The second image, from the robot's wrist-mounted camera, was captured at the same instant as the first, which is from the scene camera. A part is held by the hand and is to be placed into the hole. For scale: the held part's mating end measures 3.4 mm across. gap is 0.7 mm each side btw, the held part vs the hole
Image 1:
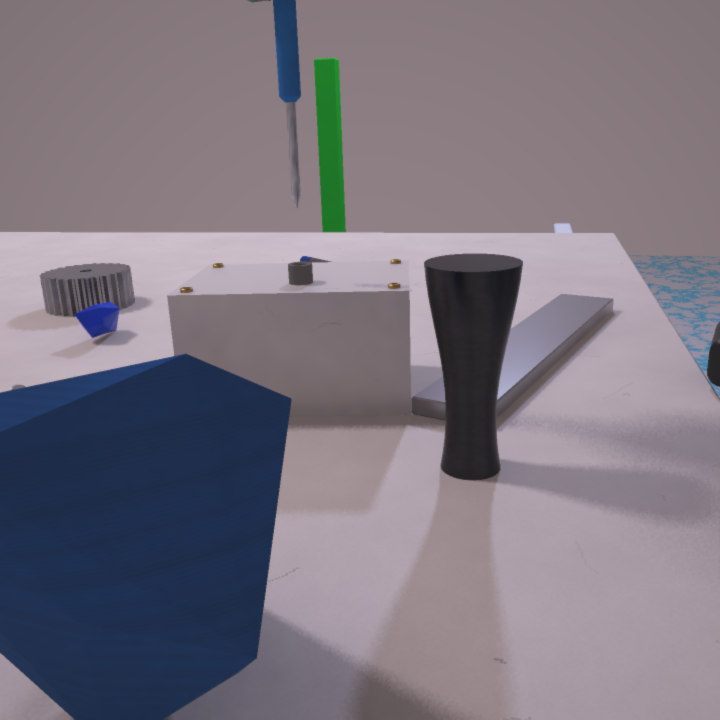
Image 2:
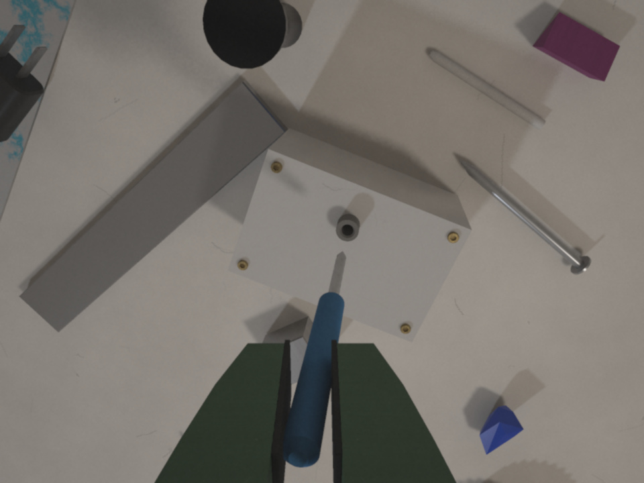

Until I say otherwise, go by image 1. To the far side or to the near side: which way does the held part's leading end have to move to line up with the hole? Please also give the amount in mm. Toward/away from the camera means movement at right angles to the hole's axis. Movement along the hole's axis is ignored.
near side, 0.4 mm

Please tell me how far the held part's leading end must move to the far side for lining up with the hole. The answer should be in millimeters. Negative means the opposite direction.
-0.4

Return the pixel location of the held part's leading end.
[296, 208]

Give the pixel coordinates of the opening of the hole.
[300, 263]

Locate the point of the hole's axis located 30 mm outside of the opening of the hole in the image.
[295, 181]

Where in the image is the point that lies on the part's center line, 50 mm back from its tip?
[287, 60]

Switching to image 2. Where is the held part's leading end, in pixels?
[342, 251]

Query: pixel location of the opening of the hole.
[347, 230]

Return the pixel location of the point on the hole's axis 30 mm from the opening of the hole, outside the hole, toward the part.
[340, 261]

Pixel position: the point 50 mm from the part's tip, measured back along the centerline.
[327, 324]

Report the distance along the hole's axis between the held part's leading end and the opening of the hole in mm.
20.4 mm

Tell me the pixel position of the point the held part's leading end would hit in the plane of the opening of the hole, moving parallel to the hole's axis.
[346, 231]

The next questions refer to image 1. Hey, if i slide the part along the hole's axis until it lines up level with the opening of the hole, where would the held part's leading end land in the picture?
[300, 263]
